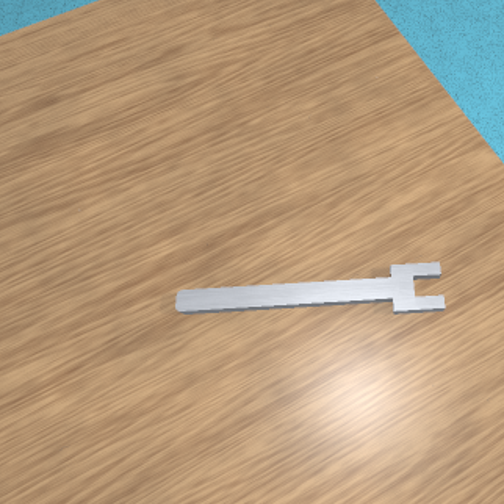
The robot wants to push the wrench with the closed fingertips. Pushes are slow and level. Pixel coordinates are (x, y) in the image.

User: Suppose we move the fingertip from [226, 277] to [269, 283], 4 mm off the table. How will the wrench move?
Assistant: It slides along with almost no turn.
